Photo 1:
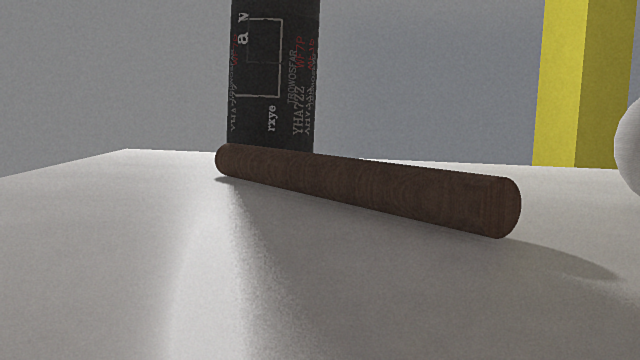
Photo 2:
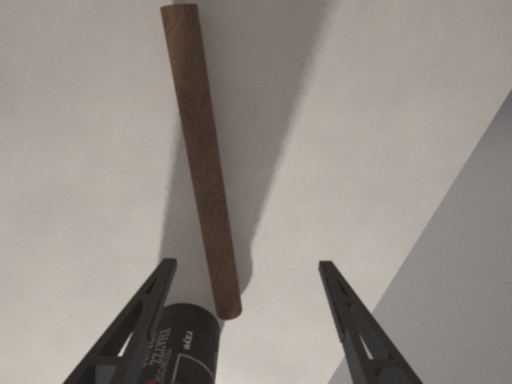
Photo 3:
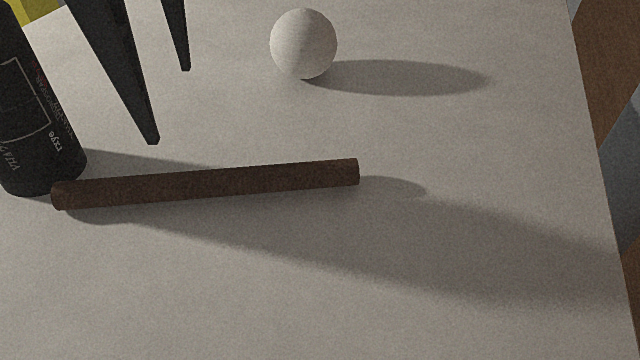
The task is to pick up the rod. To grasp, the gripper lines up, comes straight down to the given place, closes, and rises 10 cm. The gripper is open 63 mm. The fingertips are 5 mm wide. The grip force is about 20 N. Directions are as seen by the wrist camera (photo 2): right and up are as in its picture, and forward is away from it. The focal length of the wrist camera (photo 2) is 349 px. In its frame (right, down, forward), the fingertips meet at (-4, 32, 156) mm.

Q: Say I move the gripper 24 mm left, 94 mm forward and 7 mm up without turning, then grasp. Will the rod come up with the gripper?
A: Yes

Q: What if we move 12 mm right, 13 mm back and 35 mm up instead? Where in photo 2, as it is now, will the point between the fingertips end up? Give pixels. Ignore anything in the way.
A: (277, 185)

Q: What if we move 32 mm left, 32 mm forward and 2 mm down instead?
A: (190, 255)

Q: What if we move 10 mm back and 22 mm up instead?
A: (247, 214)

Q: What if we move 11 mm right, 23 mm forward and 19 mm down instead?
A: (270, 292)

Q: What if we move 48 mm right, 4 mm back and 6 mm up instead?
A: (358, 251)

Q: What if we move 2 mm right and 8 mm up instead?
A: (253, 246)

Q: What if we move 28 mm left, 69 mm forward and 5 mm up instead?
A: (207, 233)
